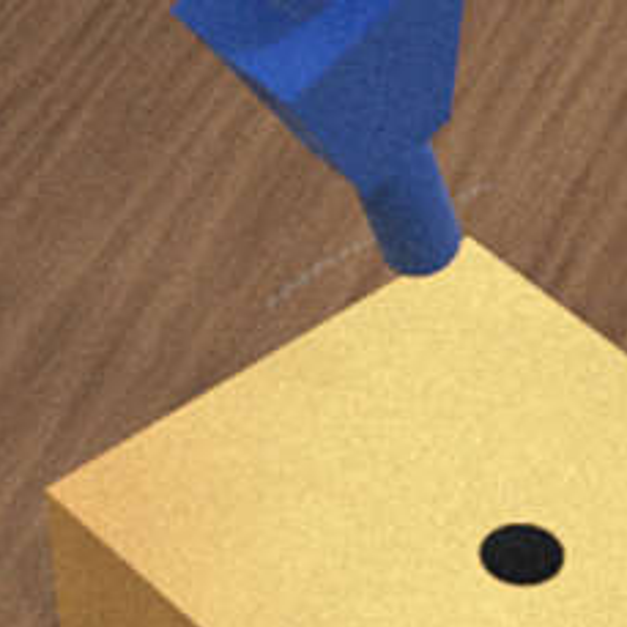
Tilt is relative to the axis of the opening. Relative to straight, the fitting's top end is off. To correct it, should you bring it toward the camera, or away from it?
away
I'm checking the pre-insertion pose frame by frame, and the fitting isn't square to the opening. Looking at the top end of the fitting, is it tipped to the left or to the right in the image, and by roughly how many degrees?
To the left, about 12°
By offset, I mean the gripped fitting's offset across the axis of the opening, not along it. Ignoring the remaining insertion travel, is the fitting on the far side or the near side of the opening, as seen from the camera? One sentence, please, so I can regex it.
It is on the far side.
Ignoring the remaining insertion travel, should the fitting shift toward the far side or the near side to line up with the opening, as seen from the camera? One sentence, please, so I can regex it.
It should shift toward the near side.
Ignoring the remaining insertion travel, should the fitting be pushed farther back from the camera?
No.
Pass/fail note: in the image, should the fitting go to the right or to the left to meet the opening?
To the right
